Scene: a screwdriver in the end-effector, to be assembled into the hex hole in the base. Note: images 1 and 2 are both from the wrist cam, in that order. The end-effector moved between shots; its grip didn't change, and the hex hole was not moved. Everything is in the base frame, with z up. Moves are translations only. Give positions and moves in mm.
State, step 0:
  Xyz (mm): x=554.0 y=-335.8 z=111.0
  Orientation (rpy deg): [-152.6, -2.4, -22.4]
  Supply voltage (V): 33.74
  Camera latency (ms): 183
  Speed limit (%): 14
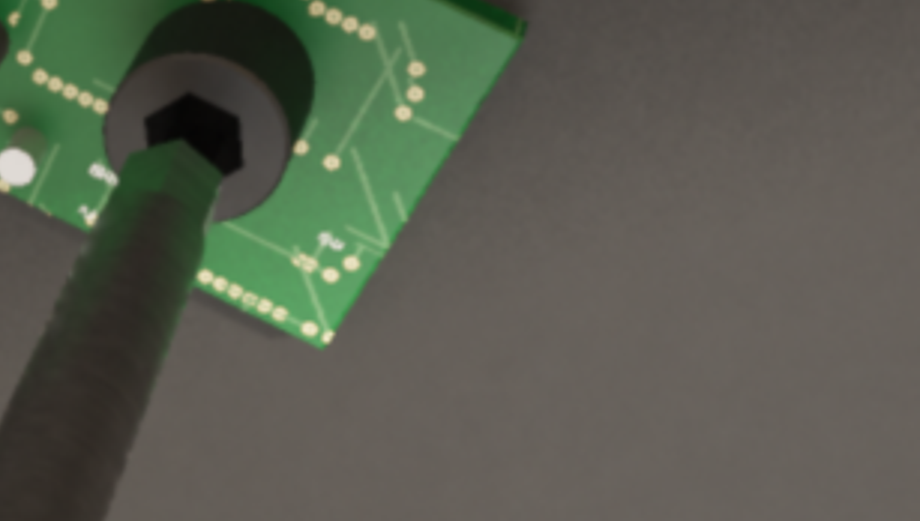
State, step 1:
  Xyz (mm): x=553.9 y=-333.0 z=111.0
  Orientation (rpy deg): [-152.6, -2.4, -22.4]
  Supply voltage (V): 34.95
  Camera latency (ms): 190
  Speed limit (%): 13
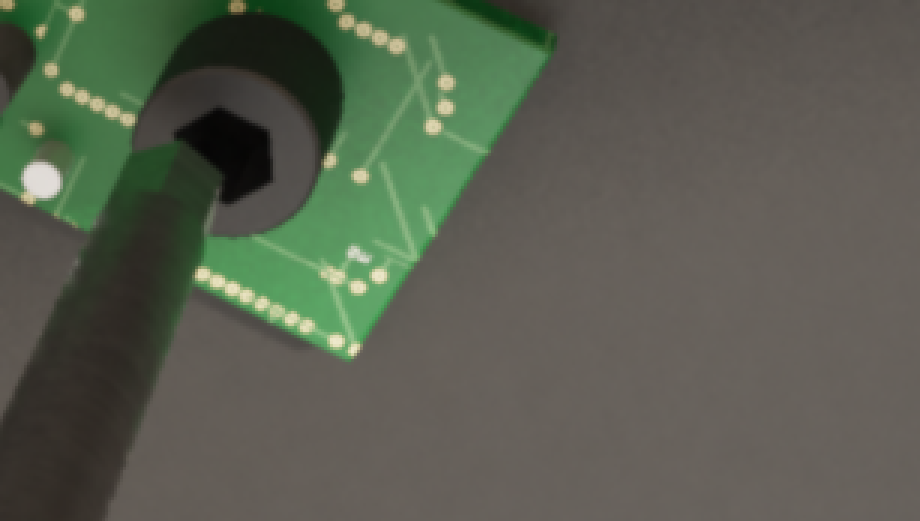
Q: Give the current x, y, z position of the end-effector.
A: x=553.9 y=-333.0 z=111.0
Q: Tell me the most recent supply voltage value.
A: 34.95 V
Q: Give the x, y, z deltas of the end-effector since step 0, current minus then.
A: x=-0.1 y=2.8 z=0.0
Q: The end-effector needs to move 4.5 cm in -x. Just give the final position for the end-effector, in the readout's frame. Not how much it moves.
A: x=508.9 y=-333.0 z=111.0
